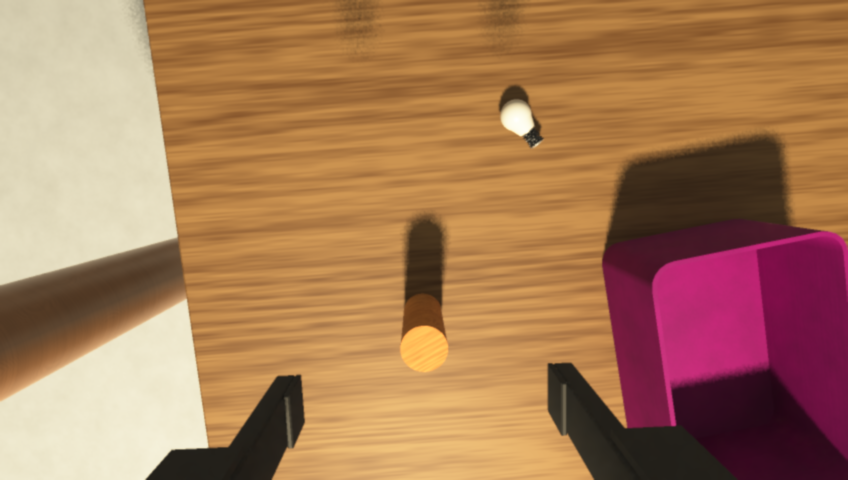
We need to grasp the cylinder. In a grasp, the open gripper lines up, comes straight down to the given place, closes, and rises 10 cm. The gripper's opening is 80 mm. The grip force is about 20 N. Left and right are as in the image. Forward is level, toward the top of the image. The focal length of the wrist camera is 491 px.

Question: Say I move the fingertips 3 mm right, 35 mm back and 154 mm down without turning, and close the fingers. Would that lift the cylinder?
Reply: Yes

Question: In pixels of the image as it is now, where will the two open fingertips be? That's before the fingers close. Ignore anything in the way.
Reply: [363, 341] and [487, 335]

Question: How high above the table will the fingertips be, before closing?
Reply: 56 mm
